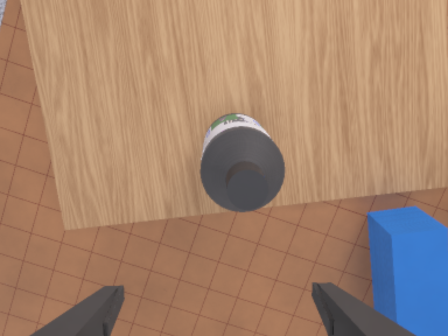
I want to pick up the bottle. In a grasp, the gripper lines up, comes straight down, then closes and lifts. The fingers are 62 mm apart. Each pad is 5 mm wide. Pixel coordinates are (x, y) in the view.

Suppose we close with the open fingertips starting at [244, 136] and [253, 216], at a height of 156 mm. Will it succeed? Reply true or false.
true
